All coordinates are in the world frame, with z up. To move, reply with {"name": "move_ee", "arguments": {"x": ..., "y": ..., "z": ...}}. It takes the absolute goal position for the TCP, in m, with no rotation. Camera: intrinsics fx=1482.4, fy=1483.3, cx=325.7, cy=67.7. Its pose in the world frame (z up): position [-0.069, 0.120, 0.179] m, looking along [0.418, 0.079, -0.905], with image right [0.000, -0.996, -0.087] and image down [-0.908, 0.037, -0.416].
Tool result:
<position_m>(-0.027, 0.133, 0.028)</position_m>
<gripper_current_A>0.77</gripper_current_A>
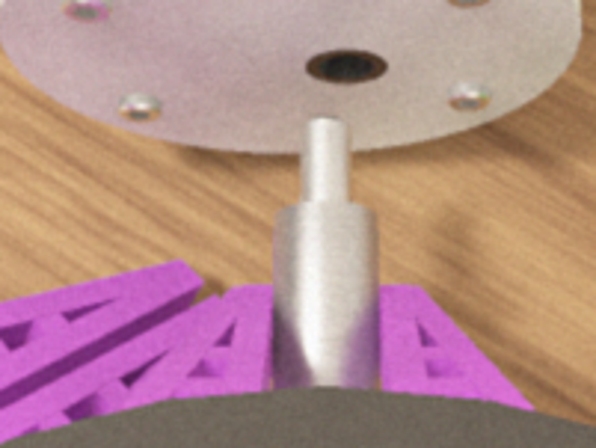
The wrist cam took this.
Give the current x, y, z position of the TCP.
(-0.027, 0.133, 0.028)
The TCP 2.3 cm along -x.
{"name": "move_ee", "arguments": {"x": -0.050, "y": 0.133, "z": 0.028}}
